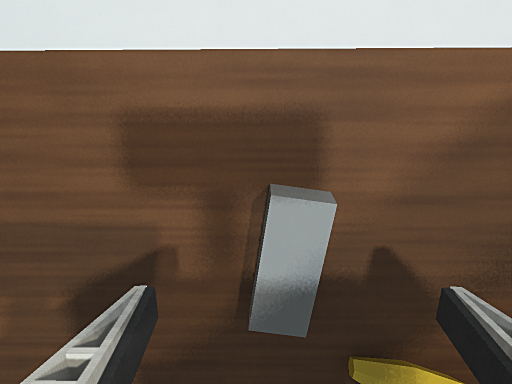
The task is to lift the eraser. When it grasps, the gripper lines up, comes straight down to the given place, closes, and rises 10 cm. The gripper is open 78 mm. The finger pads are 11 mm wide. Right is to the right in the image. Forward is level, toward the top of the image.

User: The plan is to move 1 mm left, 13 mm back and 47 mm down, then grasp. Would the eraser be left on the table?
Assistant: No
